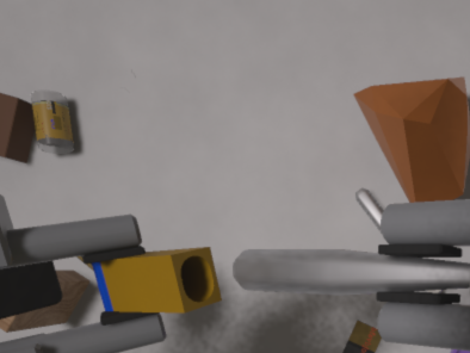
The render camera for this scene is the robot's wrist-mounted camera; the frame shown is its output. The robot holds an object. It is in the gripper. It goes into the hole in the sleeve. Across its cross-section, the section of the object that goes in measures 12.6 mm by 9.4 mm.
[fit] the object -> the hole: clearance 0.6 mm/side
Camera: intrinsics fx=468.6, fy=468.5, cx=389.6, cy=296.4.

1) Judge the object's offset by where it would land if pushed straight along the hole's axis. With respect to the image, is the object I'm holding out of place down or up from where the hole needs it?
up

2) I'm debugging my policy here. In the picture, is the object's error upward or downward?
Upward

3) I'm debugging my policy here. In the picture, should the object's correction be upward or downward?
Downward

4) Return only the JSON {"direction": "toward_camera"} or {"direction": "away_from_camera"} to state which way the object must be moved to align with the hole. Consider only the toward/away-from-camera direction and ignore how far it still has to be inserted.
{"direction": "toward_camera"}

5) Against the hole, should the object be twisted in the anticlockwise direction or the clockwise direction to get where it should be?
anticlockwise

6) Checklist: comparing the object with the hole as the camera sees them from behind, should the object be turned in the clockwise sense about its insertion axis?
No

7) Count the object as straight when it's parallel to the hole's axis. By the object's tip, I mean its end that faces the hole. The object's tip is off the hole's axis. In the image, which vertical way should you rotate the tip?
Down

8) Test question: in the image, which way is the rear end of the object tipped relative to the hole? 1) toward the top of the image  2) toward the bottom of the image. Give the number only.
2
